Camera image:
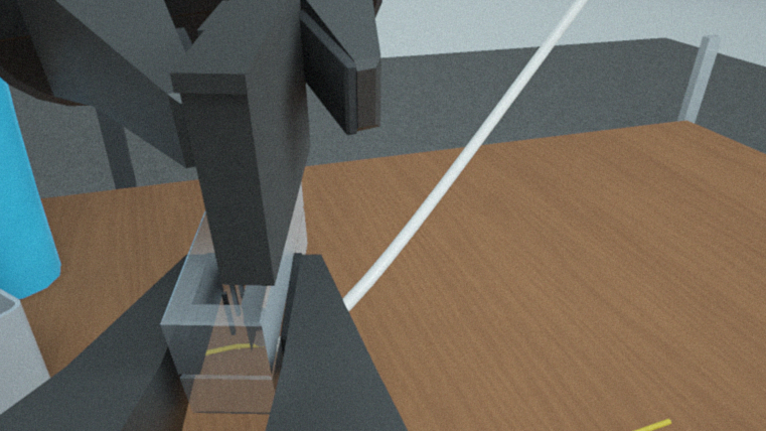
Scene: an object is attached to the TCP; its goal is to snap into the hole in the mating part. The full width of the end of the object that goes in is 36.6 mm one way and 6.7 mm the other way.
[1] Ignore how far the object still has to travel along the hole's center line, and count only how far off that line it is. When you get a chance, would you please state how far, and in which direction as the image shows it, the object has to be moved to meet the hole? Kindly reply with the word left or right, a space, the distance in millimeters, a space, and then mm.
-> left 6 mm
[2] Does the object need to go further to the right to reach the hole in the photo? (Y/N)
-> N
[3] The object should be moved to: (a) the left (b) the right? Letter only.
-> a
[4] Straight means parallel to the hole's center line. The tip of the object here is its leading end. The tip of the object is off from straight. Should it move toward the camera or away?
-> away
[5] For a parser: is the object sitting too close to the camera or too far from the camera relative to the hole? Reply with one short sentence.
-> It is too close to the camera.
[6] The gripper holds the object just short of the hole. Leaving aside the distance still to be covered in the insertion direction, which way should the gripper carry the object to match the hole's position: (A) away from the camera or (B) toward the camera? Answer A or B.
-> A
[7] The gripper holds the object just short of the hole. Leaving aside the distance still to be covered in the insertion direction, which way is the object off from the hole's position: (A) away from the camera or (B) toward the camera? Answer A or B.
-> B
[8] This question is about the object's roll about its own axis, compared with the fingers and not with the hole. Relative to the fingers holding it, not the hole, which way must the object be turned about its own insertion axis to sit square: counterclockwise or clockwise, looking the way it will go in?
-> Counterclockwise
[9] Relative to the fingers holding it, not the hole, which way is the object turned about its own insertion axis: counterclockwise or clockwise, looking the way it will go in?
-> Clockwise
